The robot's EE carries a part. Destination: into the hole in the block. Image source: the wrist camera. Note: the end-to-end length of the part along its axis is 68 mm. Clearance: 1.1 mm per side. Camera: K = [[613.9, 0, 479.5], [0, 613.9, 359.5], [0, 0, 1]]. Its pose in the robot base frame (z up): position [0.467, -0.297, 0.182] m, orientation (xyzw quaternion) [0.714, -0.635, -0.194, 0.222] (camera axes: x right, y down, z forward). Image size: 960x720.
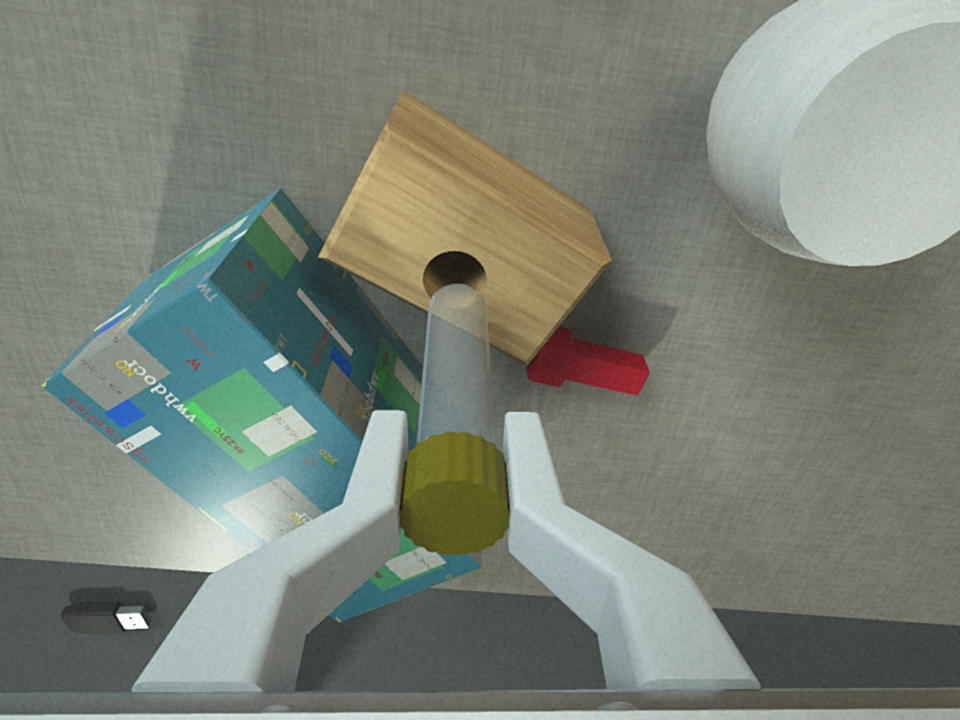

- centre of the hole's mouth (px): (454, 280)
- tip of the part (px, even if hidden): (457, 307)
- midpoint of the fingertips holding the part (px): (455, 437)
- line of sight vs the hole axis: 27 degrees
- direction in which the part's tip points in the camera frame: [-0.02, -0.57, 0.82]
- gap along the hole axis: 8.5 mm

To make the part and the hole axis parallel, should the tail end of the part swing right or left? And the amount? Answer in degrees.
1 degree left

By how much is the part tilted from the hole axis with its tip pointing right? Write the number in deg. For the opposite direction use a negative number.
-1

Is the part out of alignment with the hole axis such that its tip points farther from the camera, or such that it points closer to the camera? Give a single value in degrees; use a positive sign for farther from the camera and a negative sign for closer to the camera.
0

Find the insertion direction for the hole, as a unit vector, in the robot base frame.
[0.00, 0.00, -1.00]

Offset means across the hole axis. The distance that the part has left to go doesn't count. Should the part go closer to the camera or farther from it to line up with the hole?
Closer

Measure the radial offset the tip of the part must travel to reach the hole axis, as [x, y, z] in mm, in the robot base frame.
[3.2, 1.3, 0.0]

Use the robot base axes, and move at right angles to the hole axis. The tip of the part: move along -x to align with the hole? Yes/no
no
